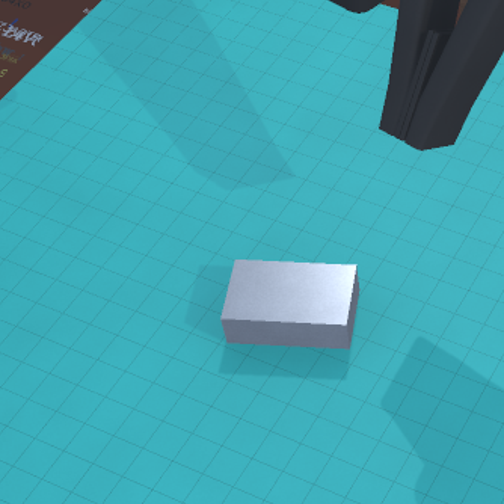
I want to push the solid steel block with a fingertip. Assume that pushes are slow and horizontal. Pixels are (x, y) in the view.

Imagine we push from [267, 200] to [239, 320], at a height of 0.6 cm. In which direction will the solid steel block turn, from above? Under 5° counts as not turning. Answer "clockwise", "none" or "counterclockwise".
counterclockwise

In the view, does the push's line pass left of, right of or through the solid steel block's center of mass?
Left of it

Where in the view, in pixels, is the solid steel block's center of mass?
[292, 303]

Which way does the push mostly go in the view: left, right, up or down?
down
